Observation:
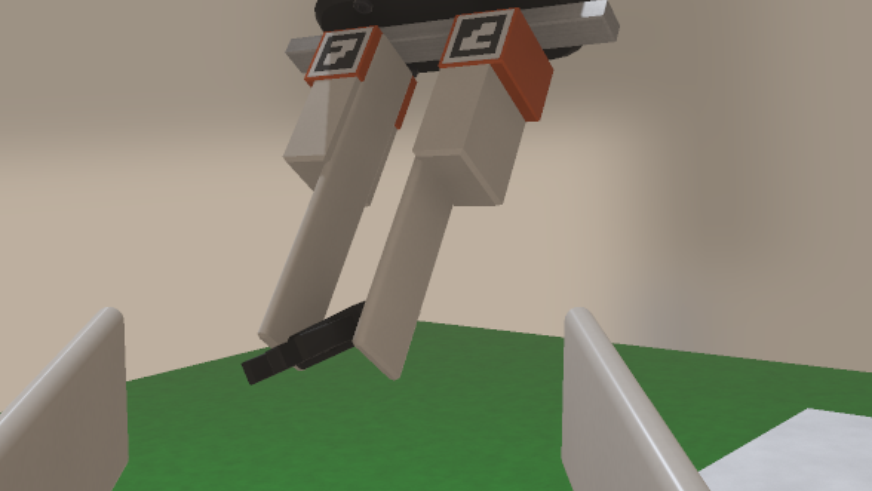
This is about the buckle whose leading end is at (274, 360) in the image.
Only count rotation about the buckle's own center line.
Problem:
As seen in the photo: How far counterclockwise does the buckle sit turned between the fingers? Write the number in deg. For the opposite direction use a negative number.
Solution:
24

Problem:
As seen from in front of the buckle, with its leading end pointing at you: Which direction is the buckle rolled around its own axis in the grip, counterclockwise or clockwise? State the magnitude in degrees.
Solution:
Counterclockwise, 24°

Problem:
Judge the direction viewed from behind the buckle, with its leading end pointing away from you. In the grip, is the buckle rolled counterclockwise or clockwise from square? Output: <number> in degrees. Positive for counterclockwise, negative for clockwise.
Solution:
-24
